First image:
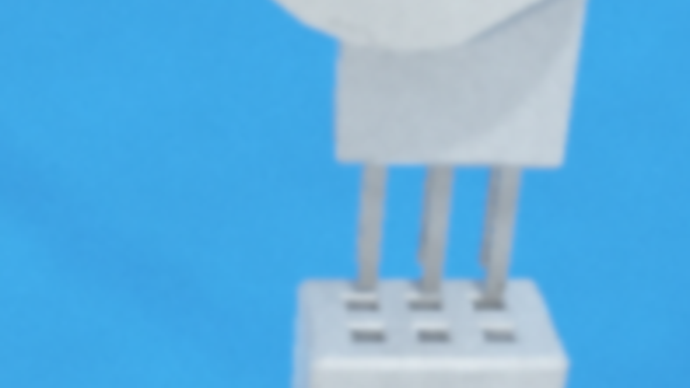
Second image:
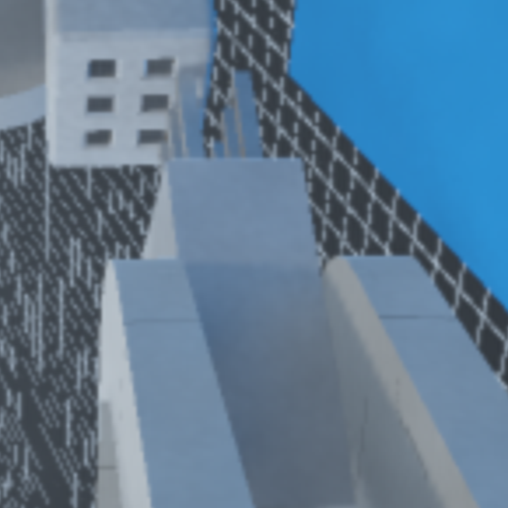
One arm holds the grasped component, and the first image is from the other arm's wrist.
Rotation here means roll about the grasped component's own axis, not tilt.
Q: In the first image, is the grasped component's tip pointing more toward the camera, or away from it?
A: Away
